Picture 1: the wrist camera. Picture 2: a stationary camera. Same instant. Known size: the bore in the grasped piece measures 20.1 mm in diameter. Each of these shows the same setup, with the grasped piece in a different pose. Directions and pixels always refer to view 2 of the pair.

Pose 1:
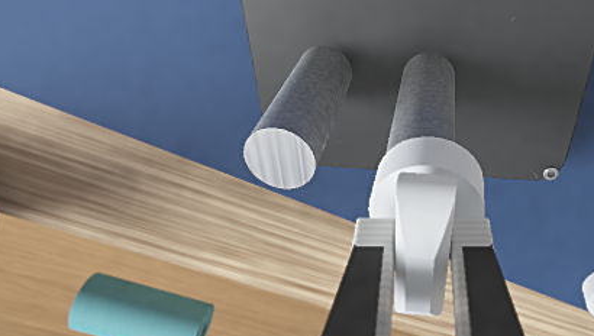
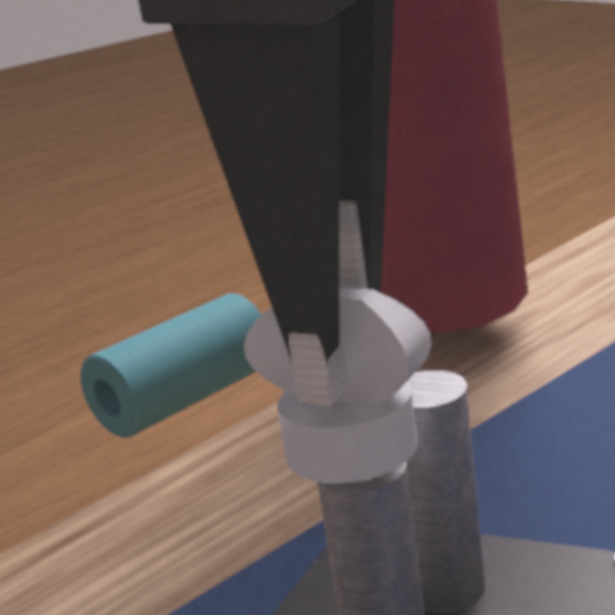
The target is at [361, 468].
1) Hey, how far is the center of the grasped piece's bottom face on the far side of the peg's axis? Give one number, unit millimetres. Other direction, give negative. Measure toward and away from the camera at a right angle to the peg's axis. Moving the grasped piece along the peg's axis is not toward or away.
-3
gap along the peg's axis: 6 mm

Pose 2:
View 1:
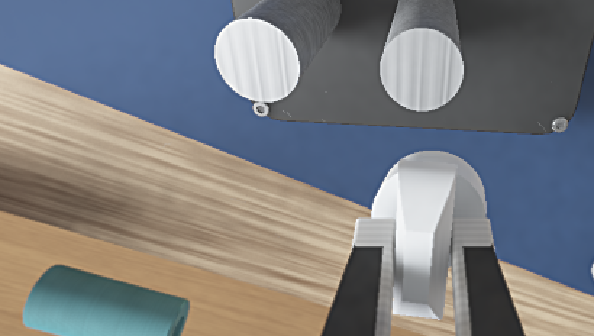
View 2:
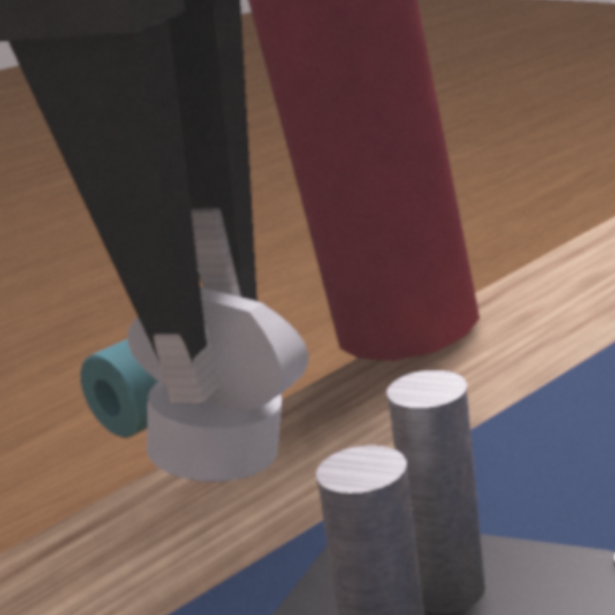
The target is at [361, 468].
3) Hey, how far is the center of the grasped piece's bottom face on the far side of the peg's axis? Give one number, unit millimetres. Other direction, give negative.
14
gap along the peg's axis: 4 mm

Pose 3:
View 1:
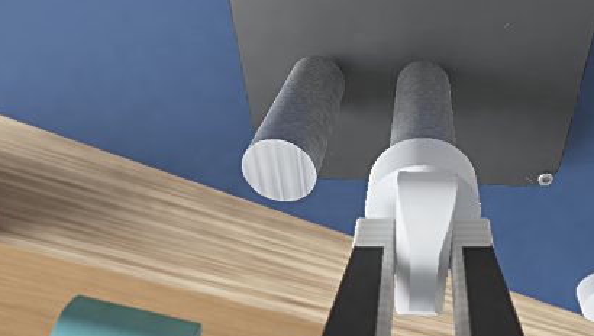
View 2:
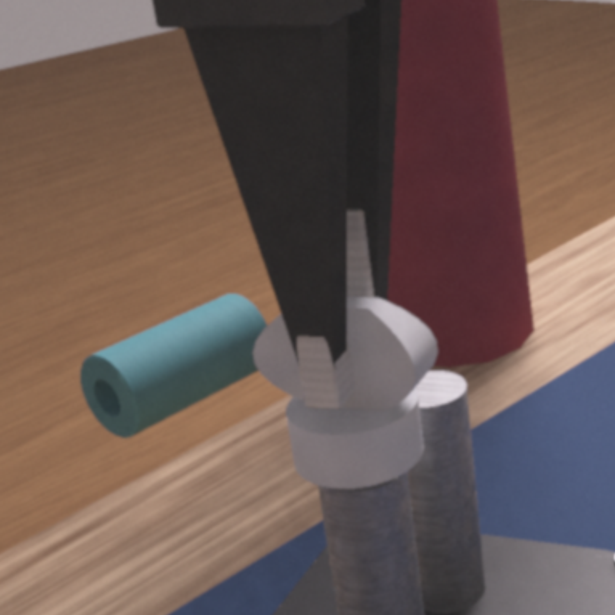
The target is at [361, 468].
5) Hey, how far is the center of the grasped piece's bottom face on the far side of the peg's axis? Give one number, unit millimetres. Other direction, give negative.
0
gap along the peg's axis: 3 mm
